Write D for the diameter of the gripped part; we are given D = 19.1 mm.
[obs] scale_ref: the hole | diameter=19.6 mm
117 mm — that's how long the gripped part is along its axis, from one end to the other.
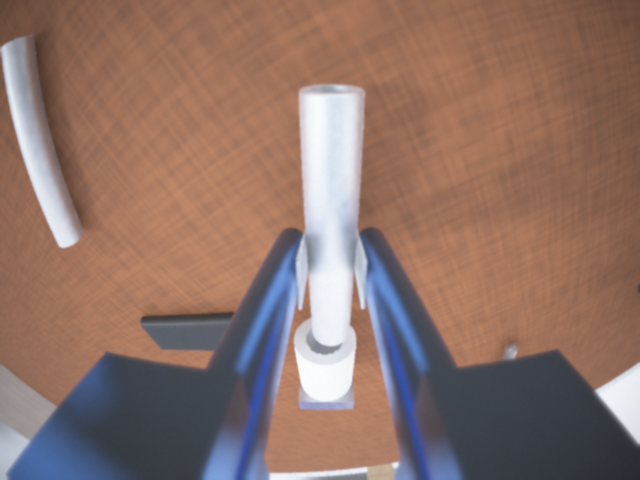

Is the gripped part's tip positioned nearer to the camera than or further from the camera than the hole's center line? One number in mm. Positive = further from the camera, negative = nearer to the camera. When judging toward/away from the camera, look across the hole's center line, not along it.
0.0
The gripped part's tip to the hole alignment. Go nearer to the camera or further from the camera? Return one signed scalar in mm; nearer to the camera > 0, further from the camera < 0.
0.0
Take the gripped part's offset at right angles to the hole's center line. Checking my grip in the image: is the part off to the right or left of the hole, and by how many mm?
Right, 3.2 mm
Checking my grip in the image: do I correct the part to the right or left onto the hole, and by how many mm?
Left, 3.2 mm
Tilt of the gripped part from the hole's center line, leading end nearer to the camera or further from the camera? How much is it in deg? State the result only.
Further, 2°
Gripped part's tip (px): (330, 330)
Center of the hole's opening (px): (324, 338)
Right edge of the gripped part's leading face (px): (348, 330)
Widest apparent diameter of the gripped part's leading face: 36 px
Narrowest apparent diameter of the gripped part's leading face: 30 px
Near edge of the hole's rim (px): (325, 353)
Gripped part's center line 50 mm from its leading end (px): (331, 261)
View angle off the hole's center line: 34°
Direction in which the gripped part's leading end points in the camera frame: [0.00, 0.78, 0.63]
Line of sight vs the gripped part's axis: 34°
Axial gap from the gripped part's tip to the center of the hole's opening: 7.7 mm
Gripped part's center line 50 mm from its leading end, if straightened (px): (330, 257)
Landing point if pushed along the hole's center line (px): (330, 338)
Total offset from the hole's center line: 3.2 mm
